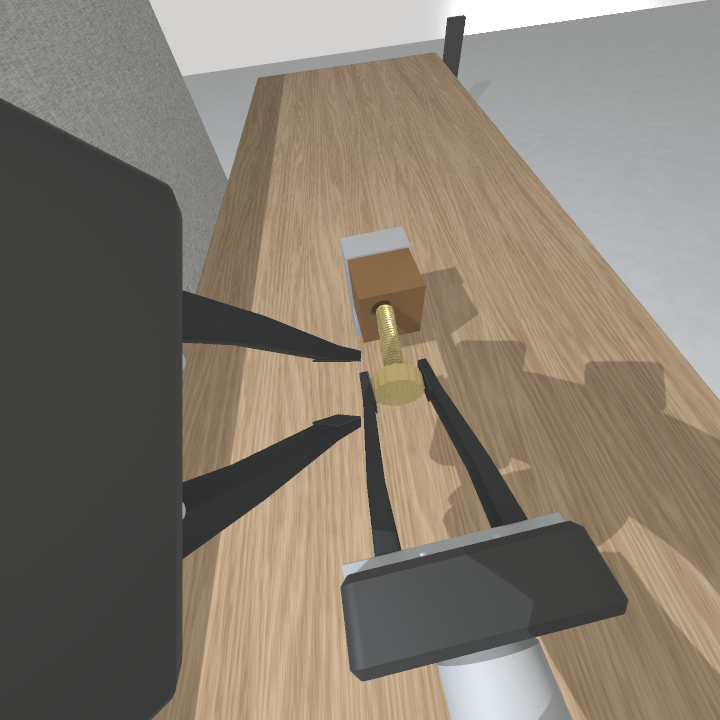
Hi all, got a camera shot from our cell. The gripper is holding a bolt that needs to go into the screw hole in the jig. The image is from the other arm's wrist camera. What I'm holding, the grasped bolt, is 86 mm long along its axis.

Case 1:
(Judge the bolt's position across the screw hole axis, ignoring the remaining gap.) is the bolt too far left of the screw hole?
no
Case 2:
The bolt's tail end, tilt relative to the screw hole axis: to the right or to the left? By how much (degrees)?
Left, 6.2°
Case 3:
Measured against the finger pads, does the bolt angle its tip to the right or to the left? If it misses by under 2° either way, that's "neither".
Right
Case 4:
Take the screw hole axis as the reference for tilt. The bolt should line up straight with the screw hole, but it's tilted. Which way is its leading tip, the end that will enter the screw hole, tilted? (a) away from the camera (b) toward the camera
a
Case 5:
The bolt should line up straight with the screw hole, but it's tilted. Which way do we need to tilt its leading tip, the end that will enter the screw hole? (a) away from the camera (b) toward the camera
b
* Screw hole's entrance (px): (382, 309)
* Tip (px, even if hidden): (384, 310)
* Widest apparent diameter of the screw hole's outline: 19 px
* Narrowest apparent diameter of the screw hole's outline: 12 px
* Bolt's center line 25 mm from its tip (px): (388, 331)
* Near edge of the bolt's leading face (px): (382, 304)
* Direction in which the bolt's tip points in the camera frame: [-0.07, -0.80, 0.59]
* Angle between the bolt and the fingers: 8.1°
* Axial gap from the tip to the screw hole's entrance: 3 mm
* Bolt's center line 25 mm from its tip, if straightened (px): (391, 331)
